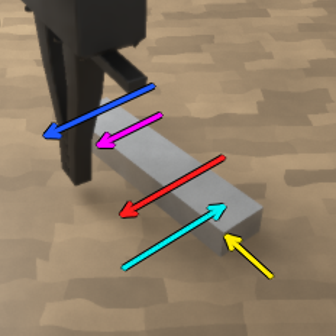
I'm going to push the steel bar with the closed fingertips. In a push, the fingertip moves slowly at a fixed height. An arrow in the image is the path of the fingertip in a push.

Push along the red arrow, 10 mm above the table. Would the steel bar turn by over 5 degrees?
Yes.
